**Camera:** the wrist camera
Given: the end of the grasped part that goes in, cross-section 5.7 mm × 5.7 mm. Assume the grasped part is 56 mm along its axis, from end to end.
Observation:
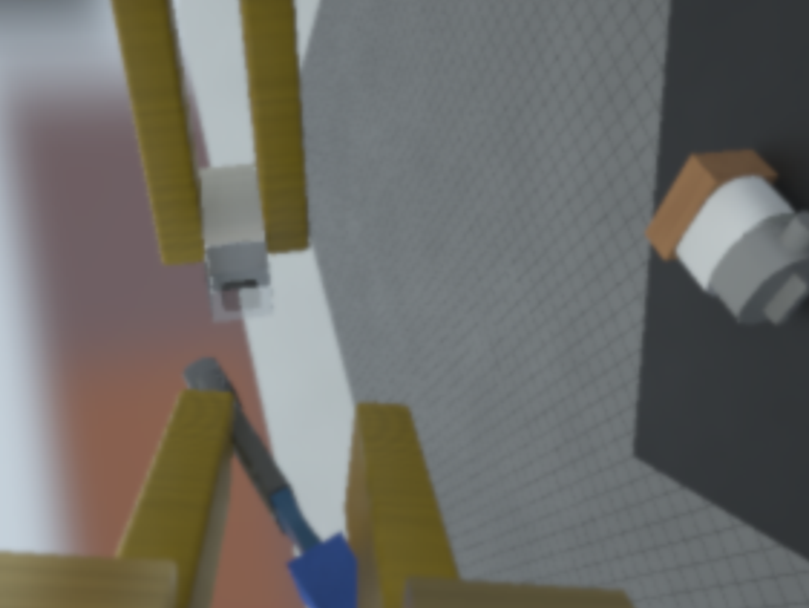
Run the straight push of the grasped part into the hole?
No. Swing the grasped part's back end 21° left and 4° farther from the camera, pivoting on its tip. Roll it 9° clockwise, as seen from its back end. Shift the grasped part 7.5 mm right and 5.2 mm closer to the camera. Then push it straight in.
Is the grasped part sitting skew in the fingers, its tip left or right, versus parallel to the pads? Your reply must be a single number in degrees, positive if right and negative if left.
-29
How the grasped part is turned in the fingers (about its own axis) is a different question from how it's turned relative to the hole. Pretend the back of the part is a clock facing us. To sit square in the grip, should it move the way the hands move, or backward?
It should move the way the hands move, 17°.
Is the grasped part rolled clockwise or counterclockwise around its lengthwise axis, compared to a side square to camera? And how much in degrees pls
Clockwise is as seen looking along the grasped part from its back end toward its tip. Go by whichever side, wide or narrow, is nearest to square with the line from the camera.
clockwise, 6°
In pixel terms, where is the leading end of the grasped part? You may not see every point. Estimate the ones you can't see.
[198, 369]
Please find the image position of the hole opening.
[240, 295]
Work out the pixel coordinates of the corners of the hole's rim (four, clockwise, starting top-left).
[218, 282], [258, 278], [261, 308], [223, 312]
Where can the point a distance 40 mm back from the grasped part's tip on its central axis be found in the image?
[317, 560]
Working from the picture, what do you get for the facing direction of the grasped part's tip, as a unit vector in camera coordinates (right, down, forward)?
[-0.47, -0.58, 0.67]
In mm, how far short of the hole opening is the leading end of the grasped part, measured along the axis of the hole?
11.4 mm
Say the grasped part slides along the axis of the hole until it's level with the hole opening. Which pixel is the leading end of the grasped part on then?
[197, 321]
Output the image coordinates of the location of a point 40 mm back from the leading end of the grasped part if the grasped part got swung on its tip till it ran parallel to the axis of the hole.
[206, 600]
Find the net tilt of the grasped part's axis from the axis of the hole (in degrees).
21°
